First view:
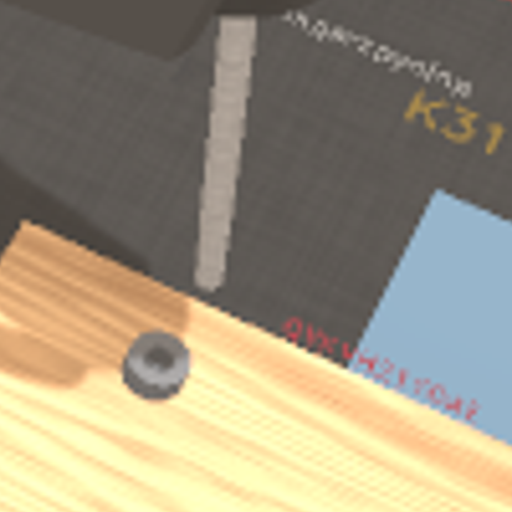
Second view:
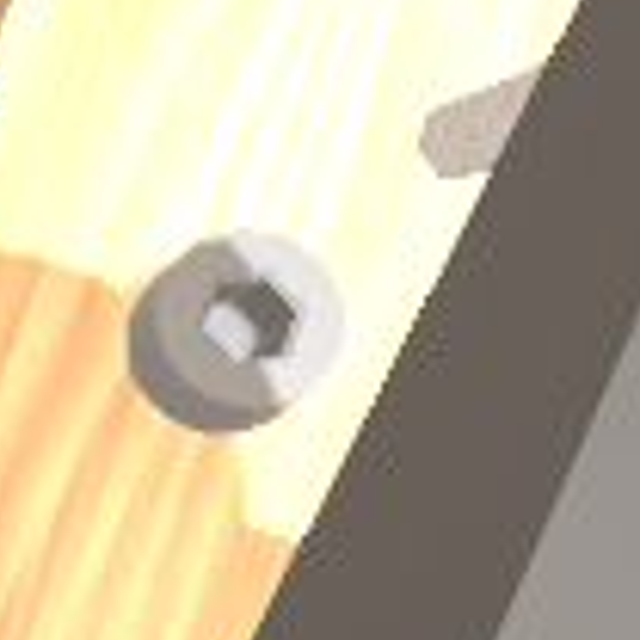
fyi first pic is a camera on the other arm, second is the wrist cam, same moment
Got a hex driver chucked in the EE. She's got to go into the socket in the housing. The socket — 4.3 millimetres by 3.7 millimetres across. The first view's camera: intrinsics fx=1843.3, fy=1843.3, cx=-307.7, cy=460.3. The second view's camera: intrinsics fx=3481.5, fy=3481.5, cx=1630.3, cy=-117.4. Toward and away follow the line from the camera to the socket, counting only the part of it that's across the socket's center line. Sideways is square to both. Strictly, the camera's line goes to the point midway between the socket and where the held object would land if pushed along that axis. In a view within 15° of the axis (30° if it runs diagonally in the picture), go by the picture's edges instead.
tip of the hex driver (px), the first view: [208, 280]
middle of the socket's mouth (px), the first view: [160, 358]
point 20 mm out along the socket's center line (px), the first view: [197, 274]
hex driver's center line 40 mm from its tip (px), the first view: [234, 61]
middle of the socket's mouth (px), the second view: [252, 317]
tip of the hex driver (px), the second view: [453, 143]
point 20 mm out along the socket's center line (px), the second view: [417, 177]
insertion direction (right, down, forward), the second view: [-0.62, 0.38, 0.69]
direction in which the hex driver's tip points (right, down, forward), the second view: [-0.64, 0.21, 0.74]
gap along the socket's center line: 20.9 mm
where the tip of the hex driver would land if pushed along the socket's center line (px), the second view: [279, 291]
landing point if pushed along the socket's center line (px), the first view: [168, 367]

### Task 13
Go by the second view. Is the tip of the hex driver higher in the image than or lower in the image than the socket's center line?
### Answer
higher

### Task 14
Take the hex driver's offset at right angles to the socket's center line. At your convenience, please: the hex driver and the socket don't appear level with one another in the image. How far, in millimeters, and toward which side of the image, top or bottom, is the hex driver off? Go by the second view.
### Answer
Toward the top, 1.5 mm

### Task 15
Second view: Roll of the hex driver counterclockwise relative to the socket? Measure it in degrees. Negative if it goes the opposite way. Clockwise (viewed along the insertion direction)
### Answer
0

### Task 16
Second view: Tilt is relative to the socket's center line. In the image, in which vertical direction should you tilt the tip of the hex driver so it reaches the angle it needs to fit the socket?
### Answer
Down

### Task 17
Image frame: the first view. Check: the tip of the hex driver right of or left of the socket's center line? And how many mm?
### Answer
right, 1.6 mm

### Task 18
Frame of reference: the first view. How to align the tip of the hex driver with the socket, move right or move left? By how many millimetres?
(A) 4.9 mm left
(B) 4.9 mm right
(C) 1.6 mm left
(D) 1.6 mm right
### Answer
C

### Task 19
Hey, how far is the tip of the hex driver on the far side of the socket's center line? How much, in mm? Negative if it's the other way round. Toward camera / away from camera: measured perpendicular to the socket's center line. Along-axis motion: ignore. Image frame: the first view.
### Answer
-0.8

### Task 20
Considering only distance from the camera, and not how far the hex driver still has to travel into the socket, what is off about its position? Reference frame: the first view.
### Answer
It is too close to the camera

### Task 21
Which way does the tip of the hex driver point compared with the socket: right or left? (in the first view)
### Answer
Right

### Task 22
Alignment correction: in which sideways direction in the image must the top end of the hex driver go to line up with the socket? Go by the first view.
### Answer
Right
